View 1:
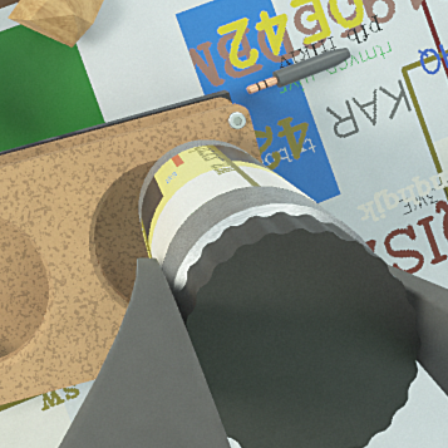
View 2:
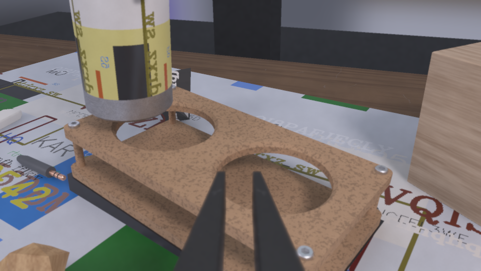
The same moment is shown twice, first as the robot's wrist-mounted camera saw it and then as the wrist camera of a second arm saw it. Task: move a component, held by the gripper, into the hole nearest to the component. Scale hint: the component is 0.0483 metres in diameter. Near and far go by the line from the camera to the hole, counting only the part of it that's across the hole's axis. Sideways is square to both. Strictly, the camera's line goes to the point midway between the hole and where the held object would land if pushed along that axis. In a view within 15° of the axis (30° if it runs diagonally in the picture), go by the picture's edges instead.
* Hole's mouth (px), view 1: (170, 240)
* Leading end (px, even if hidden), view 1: (205, 205)
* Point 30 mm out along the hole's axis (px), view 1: (182, 269)
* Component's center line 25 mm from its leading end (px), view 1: (219, 226)
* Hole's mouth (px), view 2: (165, 123)
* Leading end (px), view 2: (130, 104)
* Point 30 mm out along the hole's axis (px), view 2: (163, 75)
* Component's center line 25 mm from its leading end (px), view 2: (126, 62)
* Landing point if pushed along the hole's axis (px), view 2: (132, 122)
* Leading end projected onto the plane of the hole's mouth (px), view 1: (199, 197)

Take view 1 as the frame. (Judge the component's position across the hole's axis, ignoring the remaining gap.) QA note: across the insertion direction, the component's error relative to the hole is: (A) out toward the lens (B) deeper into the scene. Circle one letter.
A

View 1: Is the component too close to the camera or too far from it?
Too close

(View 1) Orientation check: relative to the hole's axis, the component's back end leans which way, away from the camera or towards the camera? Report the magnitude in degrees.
0 degrees

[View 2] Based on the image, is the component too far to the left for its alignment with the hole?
Yes
